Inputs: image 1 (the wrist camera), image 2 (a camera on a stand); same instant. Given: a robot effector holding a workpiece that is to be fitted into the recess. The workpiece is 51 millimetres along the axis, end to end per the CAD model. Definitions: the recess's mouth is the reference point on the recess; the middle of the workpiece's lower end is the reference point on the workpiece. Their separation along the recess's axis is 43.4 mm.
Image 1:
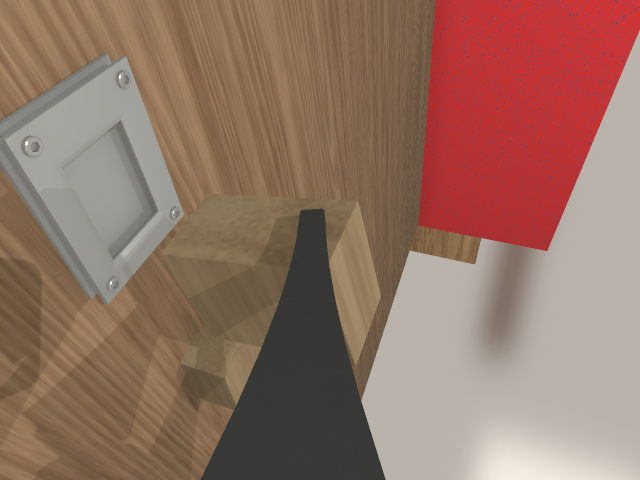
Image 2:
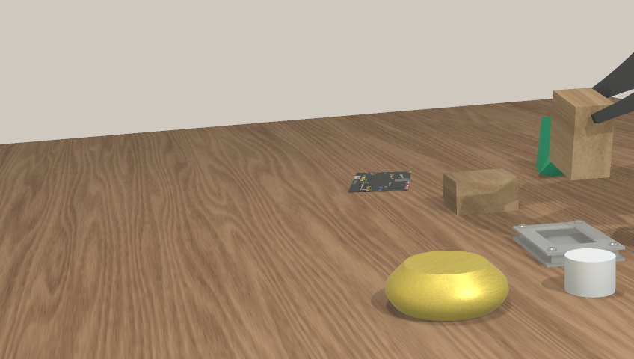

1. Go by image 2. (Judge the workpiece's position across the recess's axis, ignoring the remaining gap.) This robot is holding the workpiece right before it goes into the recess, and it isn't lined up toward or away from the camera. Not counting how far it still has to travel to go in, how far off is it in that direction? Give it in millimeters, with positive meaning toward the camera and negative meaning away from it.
-15 mm
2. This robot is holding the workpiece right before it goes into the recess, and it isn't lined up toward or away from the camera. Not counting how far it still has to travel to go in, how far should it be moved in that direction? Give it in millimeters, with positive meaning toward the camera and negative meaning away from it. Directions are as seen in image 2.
+15 mm
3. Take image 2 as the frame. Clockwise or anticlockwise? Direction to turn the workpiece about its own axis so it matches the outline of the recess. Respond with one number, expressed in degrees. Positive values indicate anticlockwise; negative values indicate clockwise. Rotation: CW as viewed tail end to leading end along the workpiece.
-1
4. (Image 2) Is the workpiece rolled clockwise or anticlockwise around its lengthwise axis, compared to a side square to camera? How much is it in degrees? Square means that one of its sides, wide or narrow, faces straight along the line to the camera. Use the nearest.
24 deg anticlockwise
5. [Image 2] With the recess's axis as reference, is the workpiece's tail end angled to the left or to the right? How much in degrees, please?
4 deg right
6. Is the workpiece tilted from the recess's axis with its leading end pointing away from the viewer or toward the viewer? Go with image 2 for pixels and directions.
away
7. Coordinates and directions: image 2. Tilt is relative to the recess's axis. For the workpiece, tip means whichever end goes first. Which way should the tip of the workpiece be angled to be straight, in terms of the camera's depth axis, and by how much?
Toward the camera, 9°
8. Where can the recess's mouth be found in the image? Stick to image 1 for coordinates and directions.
(119, 193)
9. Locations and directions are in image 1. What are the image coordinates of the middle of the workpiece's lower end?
(211, 267)
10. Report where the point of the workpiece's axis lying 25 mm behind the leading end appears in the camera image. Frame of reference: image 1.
(277, 276)
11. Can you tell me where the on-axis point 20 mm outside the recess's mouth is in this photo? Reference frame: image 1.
(165, 203)
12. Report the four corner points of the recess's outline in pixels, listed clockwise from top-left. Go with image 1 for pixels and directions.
(64, 168), (123, 120), (160, 211), (115, 261)
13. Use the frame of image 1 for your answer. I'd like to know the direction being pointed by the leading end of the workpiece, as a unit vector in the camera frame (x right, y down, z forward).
[-0.90, -0.08, 0.42]
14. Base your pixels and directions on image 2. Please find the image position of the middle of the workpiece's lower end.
(578, 168)
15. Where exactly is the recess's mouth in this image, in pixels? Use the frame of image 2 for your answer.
(564, 235)
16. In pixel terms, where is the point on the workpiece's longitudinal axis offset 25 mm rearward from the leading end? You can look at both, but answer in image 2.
(580, 133)
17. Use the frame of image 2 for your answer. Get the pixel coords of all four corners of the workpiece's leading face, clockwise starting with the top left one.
(548, 160), (585, 156), (609, 177), (570, 180)
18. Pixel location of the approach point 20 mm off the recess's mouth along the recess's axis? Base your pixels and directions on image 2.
(564, 206)
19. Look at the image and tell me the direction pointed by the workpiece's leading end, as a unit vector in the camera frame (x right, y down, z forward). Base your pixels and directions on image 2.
[0.03, 0.93, 0.36]
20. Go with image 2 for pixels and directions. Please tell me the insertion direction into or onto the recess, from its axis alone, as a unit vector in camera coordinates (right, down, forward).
[0.05, 0.98, 0.20]
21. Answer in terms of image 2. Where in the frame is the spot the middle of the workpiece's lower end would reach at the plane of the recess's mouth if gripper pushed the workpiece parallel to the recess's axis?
(578, 229)
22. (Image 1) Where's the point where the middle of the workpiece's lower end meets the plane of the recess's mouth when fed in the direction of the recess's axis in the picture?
(106, 240)
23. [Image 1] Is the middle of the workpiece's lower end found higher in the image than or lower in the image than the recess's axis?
lower
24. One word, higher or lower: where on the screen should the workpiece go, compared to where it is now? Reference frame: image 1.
higher
